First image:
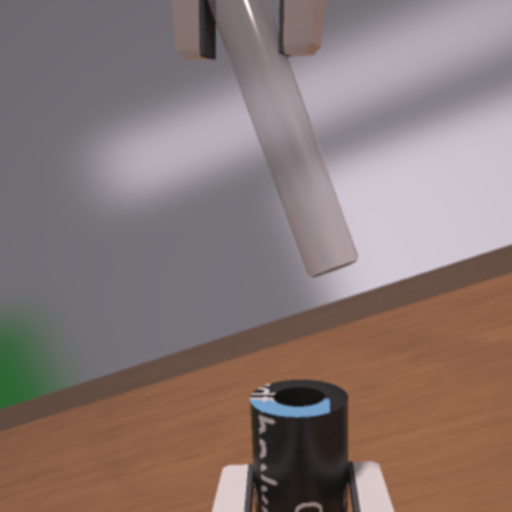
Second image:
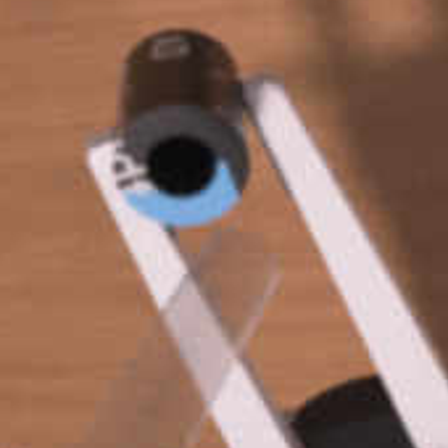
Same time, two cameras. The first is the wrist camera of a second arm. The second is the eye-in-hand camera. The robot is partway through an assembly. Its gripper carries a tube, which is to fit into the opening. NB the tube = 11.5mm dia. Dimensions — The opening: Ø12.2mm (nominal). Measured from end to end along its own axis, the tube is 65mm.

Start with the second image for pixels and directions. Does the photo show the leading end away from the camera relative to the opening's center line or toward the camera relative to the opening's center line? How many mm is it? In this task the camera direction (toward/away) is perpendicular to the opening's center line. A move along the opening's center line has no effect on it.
toward, 0.5 mm
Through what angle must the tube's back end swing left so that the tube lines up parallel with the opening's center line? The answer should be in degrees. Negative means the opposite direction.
-20
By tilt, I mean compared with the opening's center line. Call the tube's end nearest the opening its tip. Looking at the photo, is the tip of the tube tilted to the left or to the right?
To the right.
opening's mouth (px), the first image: (298, 396)
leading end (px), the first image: (334, 269)
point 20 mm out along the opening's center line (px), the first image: (297, 312)
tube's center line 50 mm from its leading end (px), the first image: (252, 42)
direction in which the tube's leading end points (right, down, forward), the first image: [0.35, 0.93, 0.10]
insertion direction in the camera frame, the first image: [0.03, 0.97, 0.24]
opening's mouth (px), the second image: (181, 167)
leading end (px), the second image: (242, 259)
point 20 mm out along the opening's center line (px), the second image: (182, 228)
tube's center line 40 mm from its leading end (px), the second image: (142, 431)
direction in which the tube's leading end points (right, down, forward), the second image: [0.43, -0.43, 0.80]
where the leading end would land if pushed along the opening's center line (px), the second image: (233, 161)
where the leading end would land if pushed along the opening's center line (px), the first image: (335, 399)
